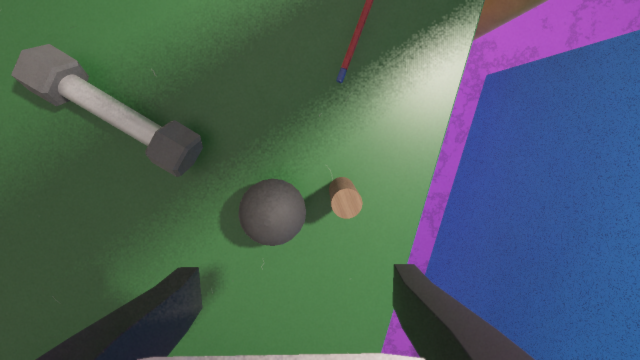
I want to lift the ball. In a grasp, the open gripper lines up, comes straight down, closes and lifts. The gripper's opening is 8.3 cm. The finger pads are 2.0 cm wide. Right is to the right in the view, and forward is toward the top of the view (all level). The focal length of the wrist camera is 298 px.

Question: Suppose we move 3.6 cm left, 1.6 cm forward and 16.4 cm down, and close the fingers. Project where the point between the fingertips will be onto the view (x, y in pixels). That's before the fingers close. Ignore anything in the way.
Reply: [270, 180]

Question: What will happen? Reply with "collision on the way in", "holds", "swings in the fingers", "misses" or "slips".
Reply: slips
